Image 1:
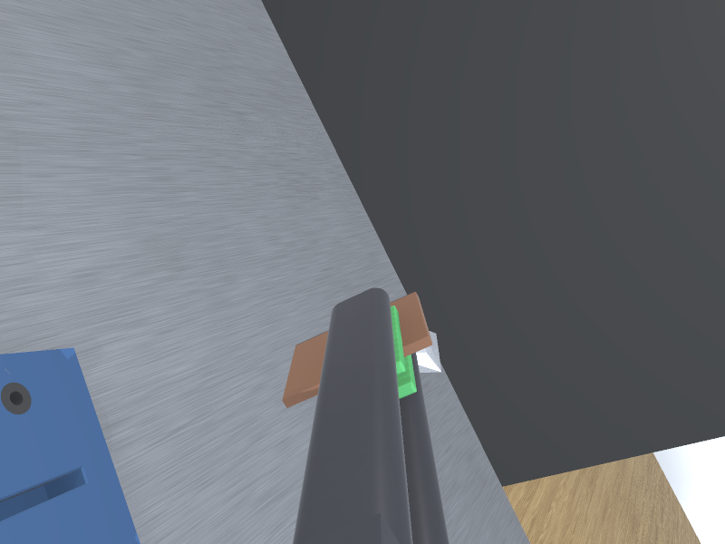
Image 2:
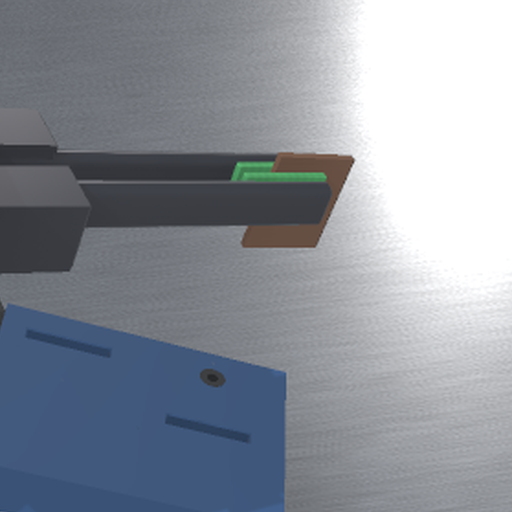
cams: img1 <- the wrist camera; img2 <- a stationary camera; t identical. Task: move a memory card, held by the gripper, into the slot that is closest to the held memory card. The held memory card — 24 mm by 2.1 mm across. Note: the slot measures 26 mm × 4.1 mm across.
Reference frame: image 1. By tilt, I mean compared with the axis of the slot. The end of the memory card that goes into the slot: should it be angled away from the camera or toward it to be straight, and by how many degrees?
Away from the camera, 2°
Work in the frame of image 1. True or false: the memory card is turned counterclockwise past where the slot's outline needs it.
True
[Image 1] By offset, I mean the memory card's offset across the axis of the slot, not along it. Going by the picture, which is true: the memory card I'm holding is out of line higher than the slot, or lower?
higher
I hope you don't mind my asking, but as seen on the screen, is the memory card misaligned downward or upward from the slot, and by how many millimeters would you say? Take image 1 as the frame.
Upward, 1.7 mm
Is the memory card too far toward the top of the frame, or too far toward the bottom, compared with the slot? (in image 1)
Too far toward the top
